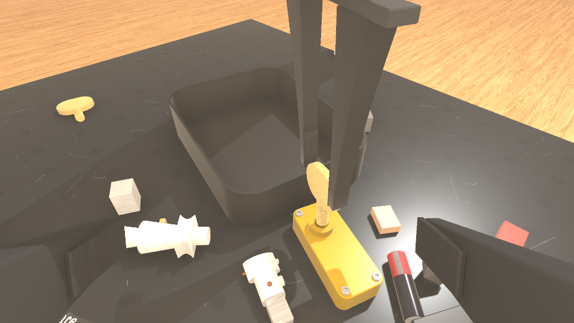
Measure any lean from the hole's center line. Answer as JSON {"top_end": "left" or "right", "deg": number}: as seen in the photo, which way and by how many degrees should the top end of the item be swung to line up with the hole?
{"top_end": "right", "deg": 4.6}
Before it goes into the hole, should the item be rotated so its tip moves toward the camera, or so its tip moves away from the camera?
It should be rotated so its tip moves away from the camera.
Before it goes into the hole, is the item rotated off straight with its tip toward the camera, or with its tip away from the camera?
It's rotated with its tip toward the camera.
